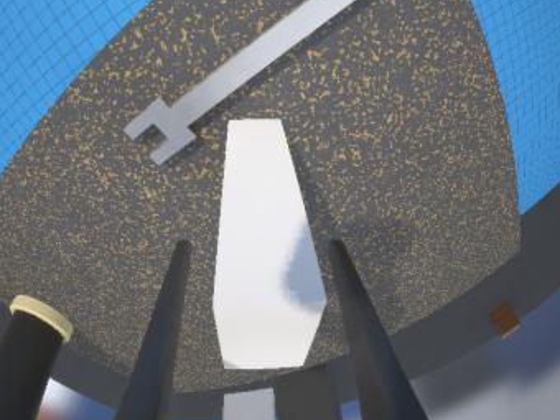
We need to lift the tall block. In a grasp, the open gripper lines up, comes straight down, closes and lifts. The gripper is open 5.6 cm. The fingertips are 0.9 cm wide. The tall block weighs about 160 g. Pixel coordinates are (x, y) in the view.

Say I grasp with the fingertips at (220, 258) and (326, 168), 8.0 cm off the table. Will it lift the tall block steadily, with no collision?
No.
